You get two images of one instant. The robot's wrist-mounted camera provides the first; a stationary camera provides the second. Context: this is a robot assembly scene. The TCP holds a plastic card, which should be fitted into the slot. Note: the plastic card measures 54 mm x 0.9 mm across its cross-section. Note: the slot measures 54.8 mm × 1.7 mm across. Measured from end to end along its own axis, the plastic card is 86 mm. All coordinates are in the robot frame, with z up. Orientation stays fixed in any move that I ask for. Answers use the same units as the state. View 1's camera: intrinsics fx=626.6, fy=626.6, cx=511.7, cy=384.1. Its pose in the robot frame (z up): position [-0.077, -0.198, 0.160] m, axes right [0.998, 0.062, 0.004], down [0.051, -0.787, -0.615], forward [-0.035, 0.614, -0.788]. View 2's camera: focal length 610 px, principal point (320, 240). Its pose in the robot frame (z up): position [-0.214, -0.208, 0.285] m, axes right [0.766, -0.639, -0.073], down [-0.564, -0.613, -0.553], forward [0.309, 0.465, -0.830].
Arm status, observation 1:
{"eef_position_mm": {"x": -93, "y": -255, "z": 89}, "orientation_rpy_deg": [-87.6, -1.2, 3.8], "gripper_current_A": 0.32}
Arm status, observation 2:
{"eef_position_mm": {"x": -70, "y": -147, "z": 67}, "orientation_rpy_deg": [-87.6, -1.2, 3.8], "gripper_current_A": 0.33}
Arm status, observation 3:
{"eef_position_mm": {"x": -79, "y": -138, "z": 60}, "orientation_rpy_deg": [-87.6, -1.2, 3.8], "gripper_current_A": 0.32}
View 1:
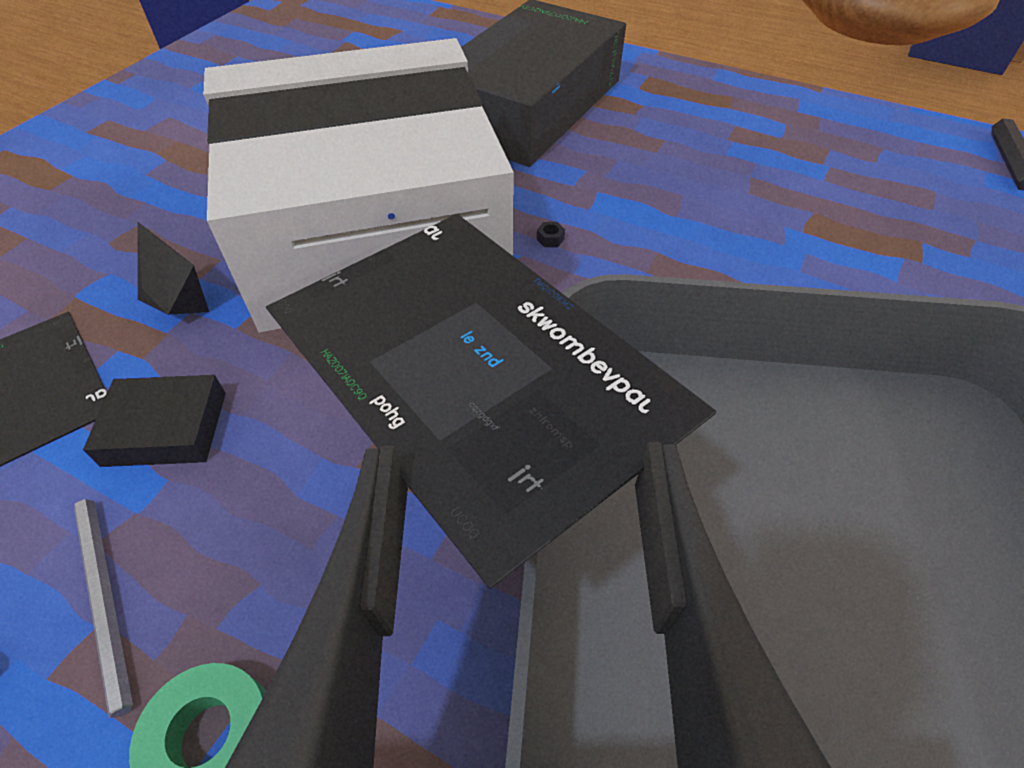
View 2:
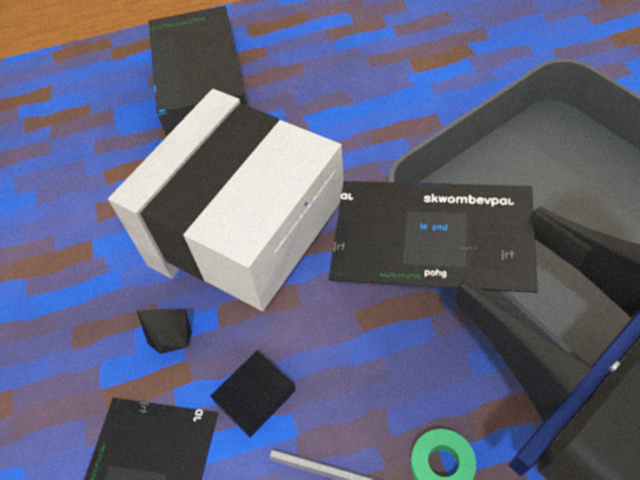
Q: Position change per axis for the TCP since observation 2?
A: {"x": -9, "y": 9, "z": -7}

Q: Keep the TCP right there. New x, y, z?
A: {"x": -79, "y": -138, "z": 60}

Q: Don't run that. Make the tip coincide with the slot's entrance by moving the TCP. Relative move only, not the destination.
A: {"x": 1, "y": 24, "z": -9}
